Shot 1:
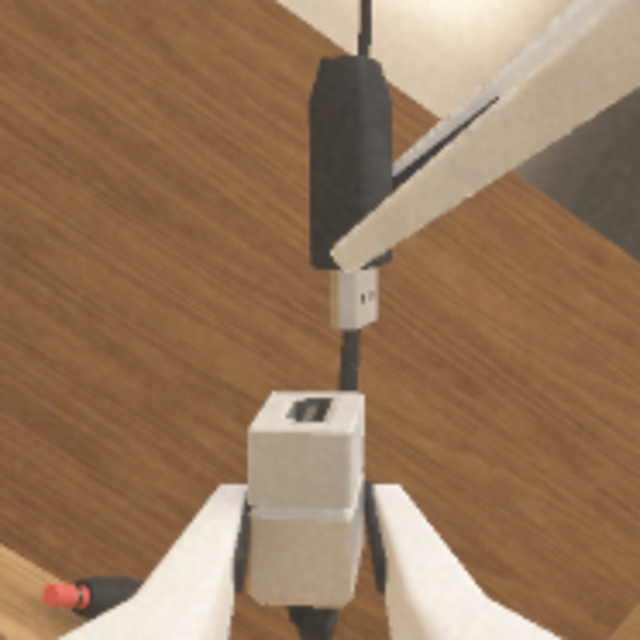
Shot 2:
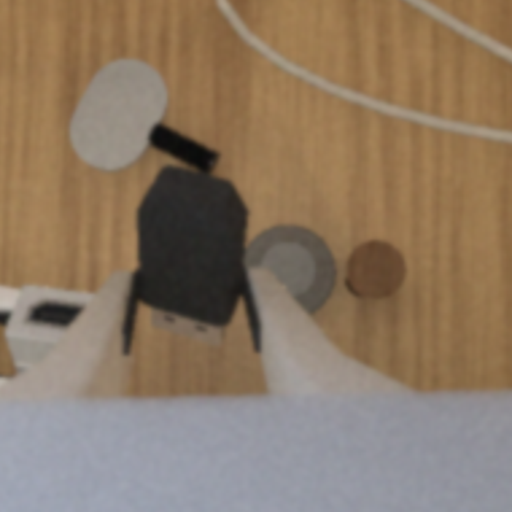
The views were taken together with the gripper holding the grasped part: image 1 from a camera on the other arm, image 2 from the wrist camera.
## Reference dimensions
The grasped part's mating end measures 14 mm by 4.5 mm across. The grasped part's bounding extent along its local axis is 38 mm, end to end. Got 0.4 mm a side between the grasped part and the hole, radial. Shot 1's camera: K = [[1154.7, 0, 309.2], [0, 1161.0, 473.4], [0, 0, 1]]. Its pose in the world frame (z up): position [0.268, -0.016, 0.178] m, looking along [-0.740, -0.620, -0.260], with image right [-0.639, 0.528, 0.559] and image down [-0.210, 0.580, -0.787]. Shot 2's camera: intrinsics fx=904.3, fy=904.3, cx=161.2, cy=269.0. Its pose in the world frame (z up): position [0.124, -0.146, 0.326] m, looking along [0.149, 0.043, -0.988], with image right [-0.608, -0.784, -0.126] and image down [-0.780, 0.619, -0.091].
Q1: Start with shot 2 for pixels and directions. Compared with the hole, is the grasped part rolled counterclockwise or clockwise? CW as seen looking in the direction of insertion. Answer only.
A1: Clockwise
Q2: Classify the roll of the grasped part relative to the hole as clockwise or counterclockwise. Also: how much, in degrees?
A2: 9° clockwise
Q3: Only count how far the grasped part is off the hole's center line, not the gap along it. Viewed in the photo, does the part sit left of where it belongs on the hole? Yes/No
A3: No
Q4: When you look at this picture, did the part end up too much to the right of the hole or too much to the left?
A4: right
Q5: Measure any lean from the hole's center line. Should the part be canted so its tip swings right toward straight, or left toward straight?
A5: Right
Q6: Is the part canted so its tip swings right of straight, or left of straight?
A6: Left
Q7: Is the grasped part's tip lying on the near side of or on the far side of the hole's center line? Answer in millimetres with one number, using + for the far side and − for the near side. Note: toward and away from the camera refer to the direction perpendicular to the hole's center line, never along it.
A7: -12.3
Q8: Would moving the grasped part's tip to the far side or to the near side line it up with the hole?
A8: Far side
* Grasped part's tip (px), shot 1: [352, 325]
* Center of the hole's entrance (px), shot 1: [309, 409]
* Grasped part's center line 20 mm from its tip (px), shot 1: [352, 190]
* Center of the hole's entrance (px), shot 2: [66, 315]
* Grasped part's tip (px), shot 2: [189, 328]
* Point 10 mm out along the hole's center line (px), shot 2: [59, 285]
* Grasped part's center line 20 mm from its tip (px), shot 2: [191, 260]
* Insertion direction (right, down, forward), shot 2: [0.04, 0.63, 0.77]
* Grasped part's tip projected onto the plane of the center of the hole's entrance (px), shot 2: [190, 349]
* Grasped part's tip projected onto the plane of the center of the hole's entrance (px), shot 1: [352, 372]
